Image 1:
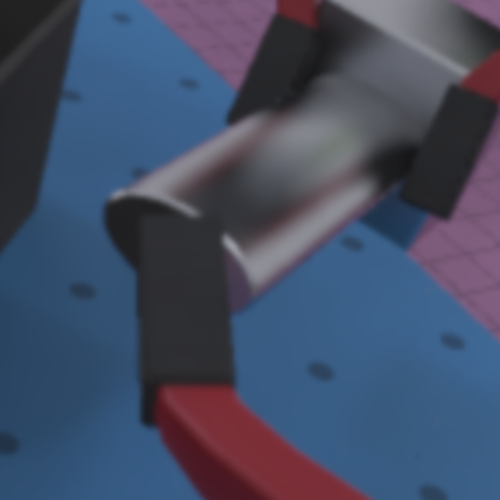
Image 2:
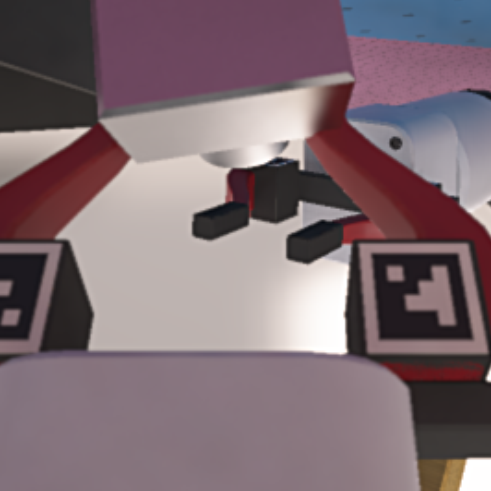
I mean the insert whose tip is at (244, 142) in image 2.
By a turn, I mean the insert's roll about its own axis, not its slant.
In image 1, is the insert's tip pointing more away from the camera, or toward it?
toward
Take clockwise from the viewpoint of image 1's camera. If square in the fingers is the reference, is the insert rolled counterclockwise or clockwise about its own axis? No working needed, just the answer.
clockwise
